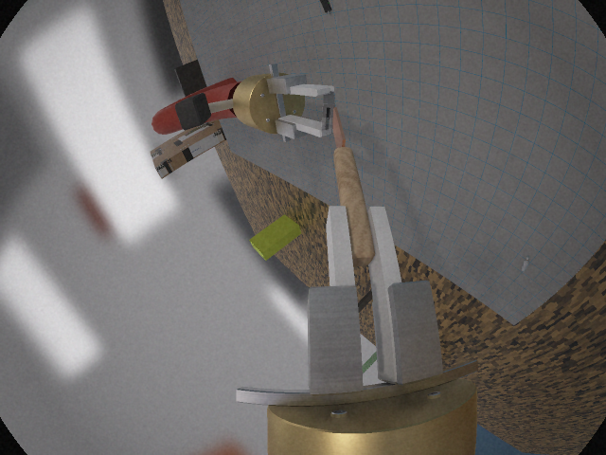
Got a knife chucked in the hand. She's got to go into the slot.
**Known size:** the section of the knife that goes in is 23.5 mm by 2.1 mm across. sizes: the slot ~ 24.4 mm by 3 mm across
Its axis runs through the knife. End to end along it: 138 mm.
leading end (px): [333, 114]
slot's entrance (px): [327, 119]
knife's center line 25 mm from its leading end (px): [337, 129]
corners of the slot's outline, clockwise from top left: [326, 107], [330, 107], [328, 130], [325, 130]
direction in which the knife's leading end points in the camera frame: [-0.01, -0.84, 0.54]
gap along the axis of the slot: 7 mm
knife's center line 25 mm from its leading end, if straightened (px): [334, 127]
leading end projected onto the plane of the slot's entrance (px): [333, 111]
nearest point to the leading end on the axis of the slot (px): [327, 122]
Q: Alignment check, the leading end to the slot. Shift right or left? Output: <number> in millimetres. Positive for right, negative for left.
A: -6
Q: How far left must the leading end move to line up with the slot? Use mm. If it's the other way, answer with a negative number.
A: +6
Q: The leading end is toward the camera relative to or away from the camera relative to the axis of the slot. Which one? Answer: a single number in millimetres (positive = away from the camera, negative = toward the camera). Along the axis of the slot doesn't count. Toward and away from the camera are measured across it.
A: -8
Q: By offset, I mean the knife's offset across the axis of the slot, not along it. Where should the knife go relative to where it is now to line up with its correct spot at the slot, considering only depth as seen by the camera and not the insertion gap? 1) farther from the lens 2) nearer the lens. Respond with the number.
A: 1
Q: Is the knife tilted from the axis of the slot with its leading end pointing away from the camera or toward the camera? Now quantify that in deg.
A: 3° toward
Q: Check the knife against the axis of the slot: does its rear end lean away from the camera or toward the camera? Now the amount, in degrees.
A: 3° away
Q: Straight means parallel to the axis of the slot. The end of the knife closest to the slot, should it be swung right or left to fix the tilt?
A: It should be swung right.
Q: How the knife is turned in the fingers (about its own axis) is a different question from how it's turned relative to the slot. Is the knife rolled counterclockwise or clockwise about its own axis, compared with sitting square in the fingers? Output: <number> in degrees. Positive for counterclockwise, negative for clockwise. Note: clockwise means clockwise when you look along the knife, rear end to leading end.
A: +3
